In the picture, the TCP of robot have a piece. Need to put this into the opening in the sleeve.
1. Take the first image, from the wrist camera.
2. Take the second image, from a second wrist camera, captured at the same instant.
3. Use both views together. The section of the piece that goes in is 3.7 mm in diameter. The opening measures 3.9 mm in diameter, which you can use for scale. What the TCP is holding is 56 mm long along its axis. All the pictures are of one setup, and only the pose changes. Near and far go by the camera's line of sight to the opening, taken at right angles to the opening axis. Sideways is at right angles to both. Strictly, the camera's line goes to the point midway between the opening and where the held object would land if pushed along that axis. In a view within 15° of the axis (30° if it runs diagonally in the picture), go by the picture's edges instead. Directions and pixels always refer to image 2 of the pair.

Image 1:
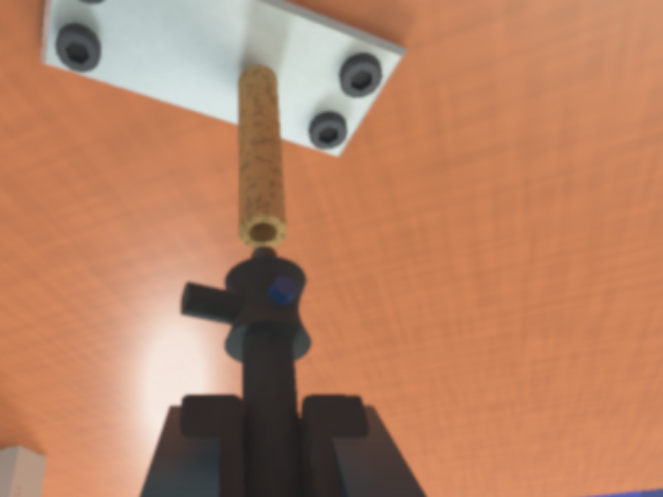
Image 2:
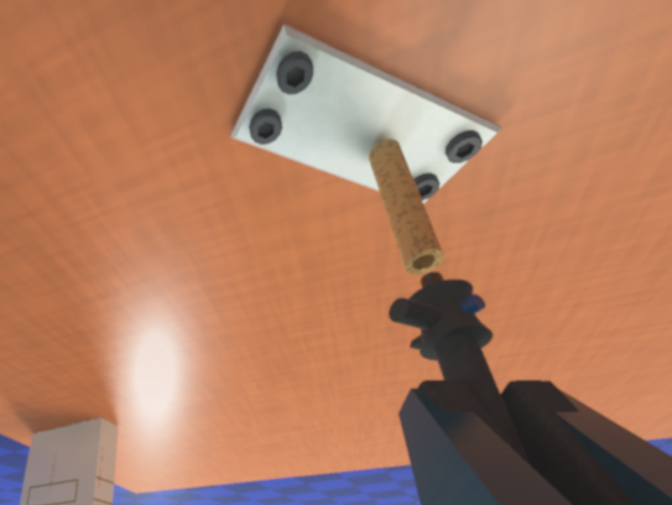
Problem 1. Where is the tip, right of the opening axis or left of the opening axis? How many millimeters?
0 mm
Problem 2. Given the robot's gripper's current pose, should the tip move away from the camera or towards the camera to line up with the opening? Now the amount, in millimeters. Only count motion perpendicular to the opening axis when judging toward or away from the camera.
0 mm
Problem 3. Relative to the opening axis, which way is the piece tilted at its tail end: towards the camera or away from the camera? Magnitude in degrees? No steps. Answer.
0°
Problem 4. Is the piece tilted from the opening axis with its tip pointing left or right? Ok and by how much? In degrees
0°

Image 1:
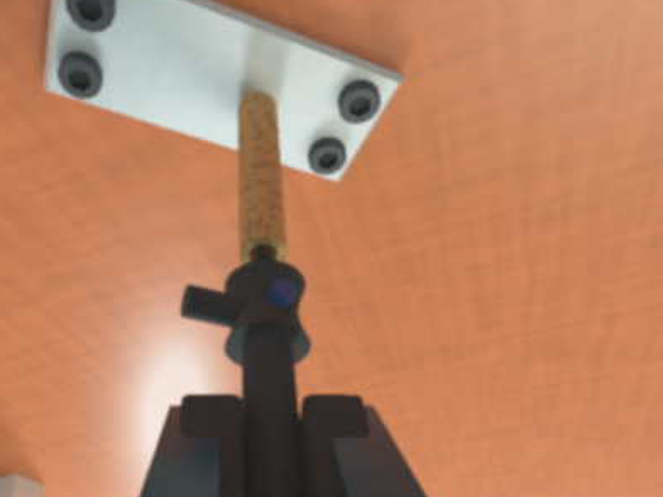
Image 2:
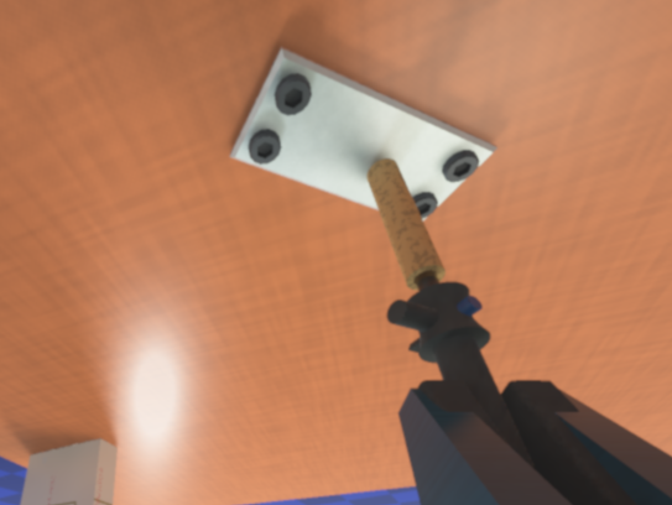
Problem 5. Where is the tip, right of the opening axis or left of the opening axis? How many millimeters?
0 mm
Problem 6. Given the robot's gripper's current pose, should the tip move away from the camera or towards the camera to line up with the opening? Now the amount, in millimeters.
0 mm
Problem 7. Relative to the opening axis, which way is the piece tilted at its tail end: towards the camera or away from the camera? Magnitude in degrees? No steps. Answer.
0°
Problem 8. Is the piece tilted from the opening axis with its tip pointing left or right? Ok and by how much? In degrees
0°

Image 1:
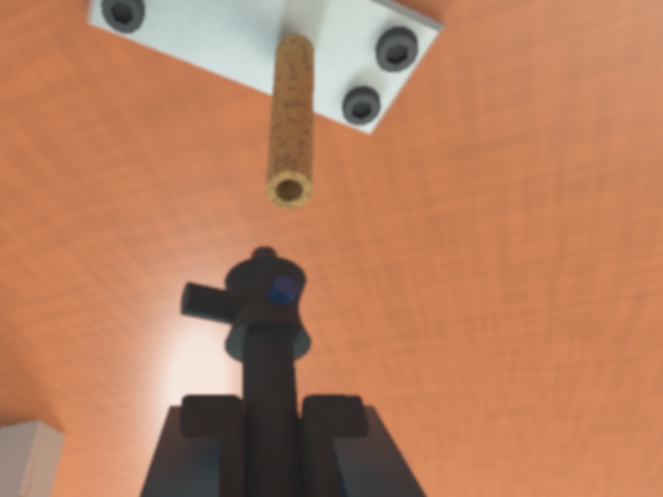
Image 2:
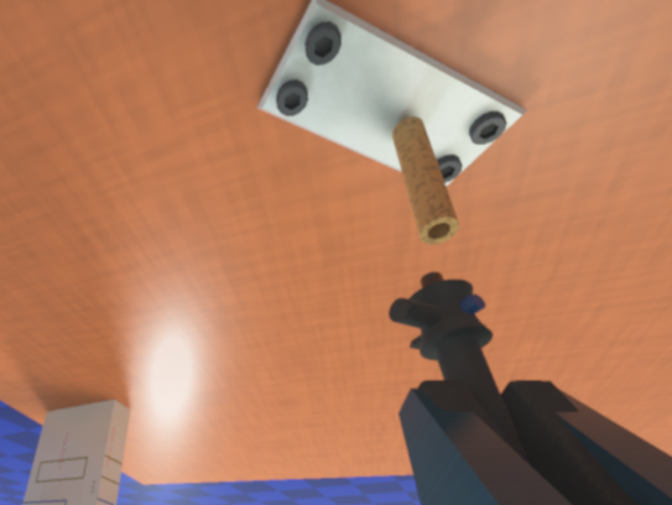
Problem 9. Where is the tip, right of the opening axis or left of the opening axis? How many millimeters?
3 mm left
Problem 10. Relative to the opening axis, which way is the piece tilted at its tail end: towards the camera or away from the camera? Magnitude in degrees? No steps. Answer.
3° away
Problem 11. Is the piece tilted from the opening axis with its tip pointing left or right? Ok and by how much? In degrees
3° left

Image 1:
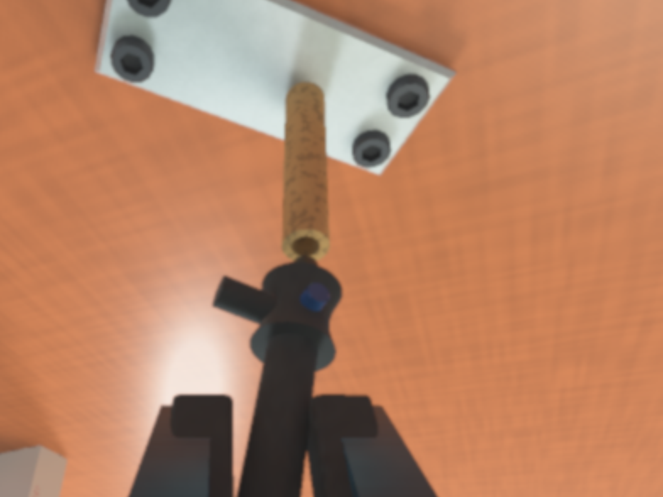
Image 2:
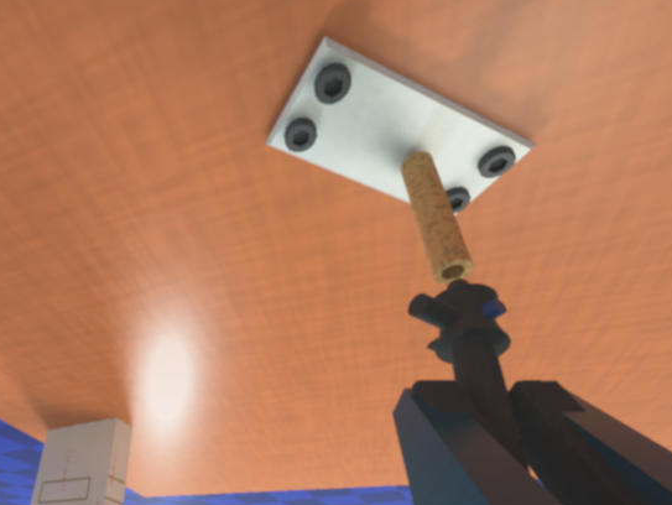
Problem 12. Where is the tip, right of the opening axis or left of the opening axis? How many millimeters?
0 mm
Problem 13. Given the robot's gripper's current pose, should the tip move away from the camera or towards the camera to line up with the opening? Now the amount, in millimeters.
0 mm
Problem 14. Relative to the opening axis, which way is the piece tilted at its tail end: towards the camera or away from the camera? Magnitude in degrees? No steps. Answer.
6° towards
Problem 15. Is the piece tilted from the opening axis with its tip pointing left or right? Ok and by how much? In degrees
4° right

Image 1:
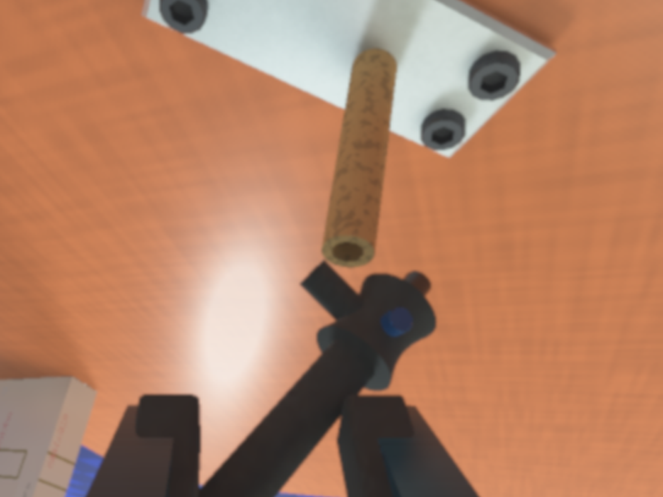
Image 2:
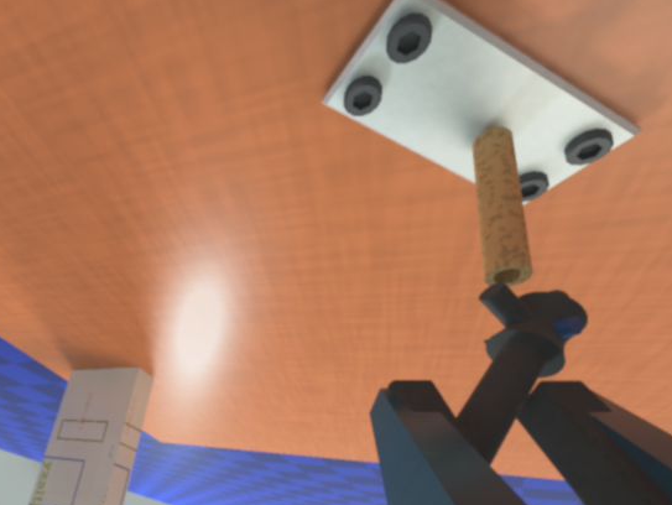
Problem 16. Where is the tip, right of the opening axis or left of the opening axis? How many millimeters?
6 mm right
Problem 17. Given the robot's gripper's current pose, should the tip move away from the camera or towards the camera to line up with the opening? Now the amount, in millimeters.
8 mm towards
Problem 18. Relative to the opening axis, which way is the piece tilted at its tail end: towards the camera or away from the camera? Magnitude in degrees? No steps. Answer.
20° towards
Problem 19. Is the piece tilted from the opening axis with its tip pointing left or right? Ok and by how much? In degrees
22° right
